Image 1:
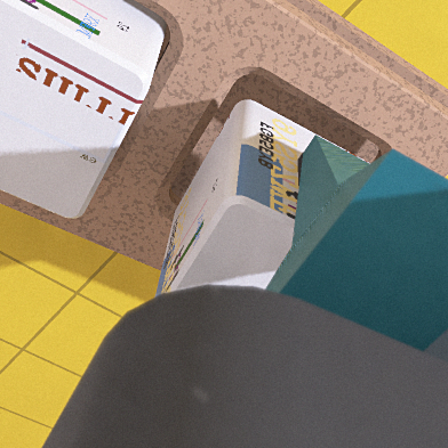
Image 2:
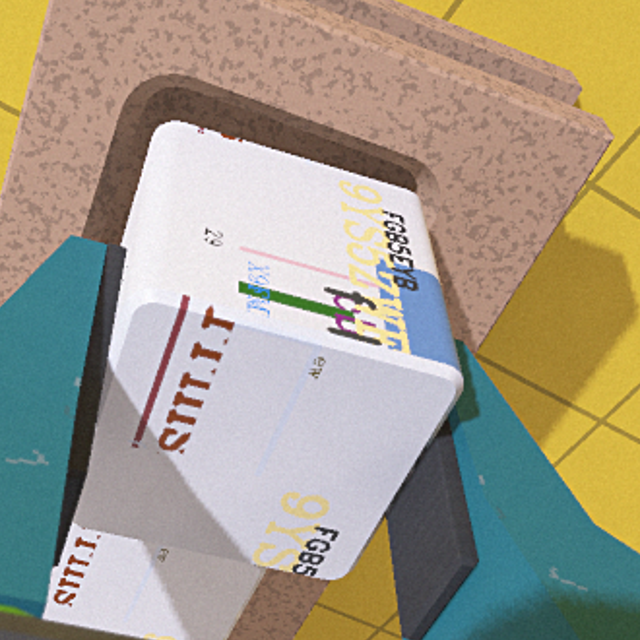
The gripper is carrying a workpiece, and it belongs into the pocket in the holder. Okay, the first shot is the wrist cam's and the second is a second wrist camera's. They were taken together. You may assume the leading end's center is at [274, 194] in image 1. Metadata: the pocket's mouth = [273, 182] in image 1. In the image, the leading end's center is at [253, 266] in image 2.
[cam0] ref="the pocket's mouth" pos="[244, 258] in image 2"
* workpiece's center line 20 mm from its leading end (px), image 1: [273, 271]
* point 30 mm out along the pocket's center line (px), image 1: [281, 306]
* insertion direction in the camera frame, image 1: [-0.04, -0.66, 0.75]
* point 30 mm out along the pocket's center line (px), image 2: [242, 456]
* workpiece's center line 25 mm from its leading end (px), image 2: [252, 438]
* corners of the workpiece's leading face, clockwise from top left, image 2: [164, 120], [418, 196], [325, 385], [103, 329]
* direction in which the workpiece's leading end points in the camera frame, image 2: [0.00, -0.65, 0.76]
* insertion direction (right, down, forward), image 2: [0.00, -0.62, 0.79]
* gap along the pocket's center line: 2.0 mm
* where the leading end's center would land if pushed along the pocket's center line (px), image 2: [253, 256]
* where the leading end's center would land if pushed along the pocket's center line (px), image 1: [274, 187]

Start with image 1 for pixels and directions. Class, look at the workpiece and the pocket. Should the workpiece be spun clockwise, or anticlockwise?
clockwise

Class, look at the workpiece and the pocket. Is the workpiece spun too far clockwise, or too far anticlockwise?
anticlockwise

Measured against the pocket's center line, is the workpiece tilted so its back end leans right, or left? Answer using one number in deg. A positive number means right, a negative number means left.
-2.3

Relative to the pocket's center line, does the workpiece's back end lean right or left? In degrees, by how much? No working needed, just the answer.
left, 2.3 degrees

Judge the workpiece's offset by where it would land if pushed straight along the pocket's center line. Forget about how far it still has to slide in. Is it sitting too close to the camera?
No

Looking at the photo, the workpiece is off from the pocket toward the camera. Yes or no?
No

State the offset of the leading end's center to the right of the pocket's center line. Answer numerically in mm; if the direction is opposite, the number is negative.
0.0
